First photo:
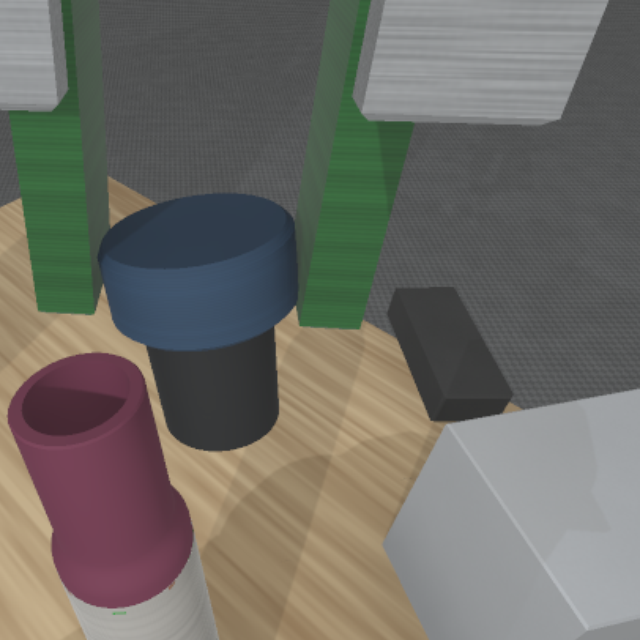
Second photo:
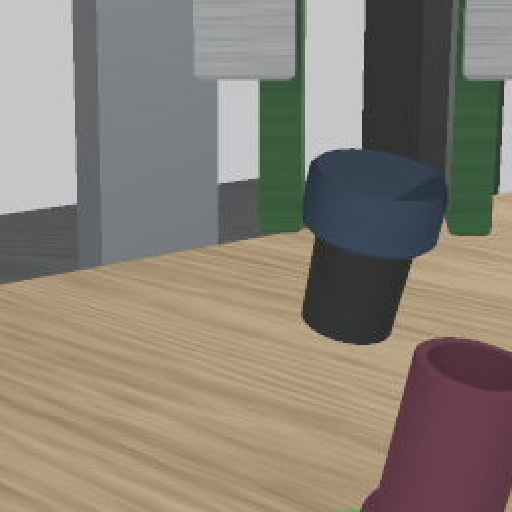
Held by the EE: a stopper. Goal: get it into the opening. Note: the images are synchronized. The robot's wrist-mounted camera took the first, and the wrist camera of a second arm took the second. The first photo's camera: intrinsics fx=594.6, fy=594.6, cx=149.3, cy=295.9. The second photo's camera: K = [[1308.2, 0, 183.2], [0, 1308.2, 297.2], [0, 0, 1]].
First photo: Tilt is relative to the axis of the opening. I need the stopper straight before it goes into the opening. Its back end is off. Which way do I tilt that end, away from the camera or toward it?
Toward the camera.
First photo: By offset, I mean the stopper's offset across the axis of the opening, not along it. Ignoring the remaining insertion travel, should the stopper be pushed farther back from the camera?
Yes.
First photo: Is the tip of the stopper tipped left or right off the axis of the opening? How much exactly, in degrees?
Left, 0.9 degrees
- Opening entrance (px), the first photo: [75, 395]
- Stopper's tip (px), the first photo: [221, 410]
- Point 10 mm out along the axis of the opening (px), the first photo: [61, 350]
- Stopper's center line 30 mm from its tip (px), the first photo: [194, 239]
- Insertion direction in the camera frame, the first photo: [0.18, 0.84, 0.52]
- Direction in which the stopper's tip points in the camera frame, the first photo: [0.18, 0.87, 0.47]
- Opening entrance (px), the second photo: [478, 366]
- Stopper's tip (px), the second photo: [346, 321]
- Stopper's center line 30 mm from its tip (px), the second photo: [378, 182]
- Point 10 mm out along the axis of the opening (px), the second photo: [491, 319]
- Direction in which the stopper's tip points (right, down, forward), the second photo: [-0.15, 0.88, 0.46]
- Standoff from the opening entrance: 0.7 mm
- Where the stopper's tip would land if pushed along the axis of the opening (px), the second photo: [345, 324]
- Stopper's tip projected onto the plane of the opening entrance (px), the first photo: [221, 414]
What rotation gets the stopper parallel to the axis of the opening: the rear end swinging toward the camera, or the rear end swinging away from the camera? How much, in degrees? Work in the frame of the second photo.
Away, 3.3 degrees
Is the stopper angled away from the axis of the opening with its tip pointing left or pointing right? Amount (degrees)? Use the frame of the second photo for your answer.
Left, 0.4 degrees
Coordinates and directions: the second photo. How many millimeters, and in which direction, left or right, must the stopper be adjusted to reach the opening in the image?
26.7 mm, right
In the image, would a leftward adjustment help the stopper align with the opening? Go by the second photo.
No
